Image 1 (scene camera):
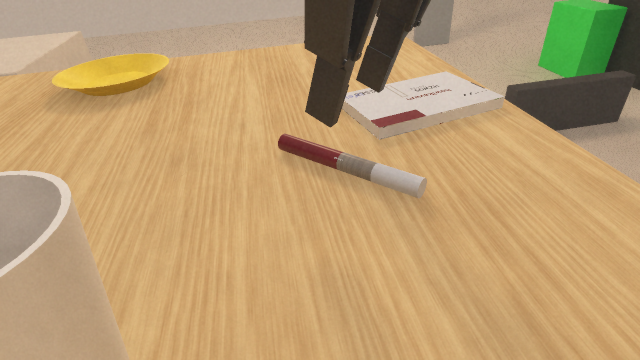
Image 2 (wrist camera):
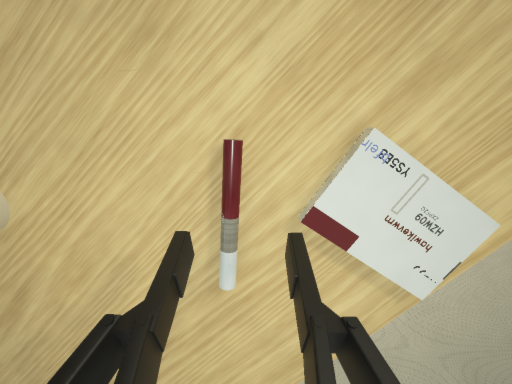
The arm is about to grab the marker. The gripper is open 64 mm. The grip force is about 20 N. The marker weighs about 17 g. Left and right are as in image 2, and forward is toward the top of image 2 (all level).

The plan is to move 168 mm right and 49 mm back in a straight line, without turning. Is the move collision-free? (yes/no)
yes
